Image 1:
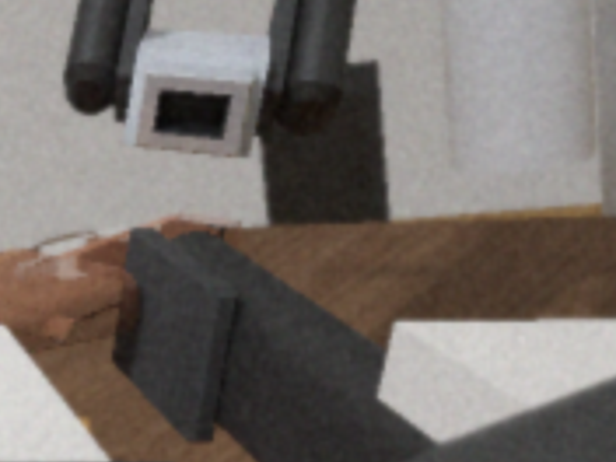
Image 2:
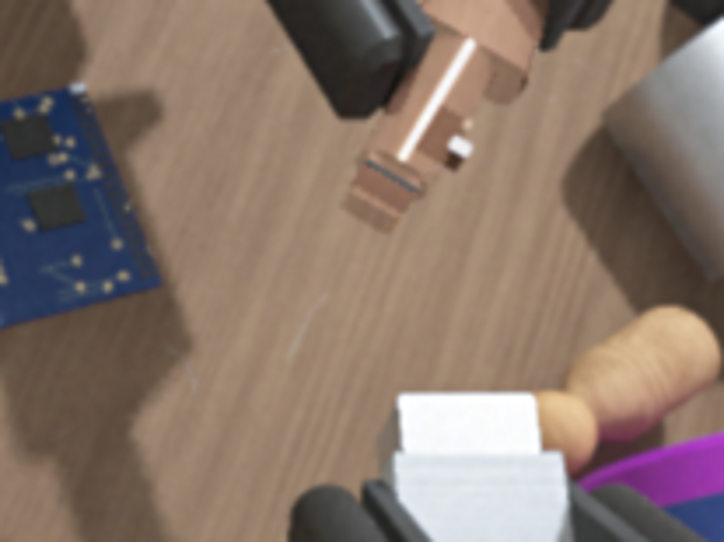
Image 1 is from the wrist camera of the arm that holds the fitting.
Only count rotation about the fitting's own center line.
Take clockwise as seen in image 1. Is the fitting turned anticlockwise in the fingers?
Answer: Yes
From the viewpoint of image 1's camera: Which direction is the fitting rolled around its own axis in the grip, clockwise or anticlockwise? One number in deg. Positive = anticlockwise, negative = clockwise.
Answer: 10
